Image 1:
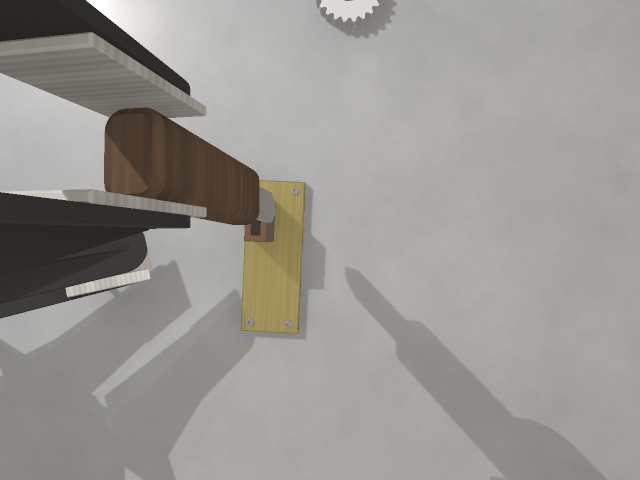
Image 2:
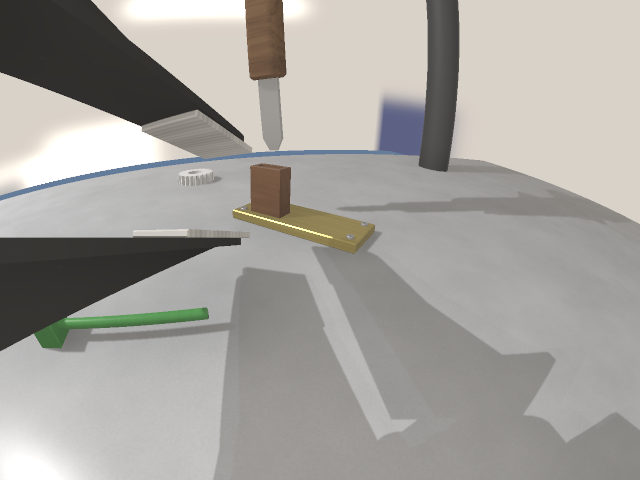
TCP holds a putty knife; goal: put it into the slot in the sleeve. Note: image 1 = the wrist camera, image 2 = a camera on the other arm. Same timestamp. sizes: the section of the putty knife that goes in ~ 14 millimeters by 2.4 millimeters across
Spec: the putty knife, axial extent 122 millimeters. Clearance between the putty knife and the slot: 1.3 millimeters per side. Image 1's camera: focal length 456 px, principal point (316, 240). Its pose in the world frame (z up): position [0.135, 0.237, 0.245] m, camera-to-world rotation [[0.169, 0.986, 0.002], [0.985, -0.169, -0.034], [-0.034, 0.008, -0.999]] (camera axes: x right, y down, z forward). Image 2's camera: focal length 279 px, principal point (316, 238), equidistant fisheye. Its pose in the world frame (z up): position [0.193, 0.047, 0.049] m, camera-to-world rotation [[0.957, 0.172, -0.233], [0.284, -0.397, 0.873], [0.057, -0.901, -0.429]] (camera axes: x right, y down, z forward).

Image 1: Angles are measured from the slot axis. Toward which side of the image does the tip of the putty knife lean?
Right
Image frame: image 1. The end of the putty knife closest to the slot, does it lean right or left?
It leans right.
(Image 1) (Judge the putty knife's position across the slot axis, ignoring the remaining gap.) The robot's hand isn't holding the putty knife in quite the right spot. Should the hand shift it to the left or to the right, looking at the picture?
It should shift it to the left.
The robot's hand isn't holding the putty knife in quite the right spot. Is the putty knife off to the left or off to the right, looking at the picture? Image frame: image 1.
It's off to the right.
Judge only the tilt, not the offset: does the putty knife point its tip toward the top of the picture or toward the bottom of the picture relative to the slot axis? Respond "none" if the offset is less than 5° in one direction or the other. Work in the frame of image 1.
none
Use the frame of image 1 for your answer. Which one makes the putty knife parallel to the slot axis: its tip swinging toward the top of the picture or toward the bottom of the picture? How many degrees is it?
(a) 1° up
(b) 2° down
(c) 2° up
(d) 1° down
c
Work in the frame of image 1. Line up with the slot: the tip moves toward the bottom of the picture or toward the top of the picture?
down
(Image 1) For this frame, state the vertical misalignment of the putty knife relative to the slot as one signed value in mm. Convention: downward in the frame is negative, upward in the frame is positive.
+4.4 mm
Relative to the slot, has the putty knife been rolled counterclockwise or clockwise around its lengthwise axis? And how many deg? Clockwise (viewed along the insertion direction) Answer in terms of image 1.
counterclockwise, 3°
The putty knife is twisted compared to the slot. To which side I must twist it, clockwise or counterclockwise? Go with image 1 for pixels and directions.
Clockwise
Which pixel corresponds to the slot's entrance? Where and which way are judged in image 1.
(256, 219)
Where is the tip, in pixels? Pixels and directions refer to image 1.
(273, 209)
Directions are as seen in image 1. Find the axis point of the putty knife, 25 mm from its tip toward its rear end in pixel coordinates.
(258, 203)
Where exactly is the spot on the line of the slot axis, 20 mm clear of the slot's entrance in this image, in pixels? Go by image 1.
(248, 217)
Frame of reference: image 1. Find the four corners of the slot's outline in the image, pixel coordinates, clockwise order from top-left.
(251, 202), (261, 202), (260, 235), (250, 235)
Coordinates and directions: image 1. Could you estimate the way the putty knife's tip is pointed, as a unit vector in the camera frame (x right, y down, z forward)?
[0.17, 0.03, 0.99]
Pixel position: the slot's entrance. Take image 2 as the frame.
(270, 166)
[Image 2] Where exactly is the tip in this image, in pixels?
(274, 150)
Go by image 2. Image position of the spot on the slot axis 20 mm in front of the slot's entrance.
(271, 133)
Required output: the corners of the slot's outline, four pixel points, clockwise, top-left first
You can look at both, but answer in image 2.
(257, 165), (262, 164), (283, 167), (278, 168)
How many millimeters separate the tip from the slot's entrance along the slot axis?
8.5 mm
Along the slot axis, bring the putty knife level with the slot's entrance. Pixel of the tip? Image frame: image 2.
(273, 163)
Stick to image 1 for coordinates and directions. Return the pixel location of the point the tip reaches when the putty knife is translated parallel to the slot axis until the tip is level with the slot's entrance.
(275, 210)
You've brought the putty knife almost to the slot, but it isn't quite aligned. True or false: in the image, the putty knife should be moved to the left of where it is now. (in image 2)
True
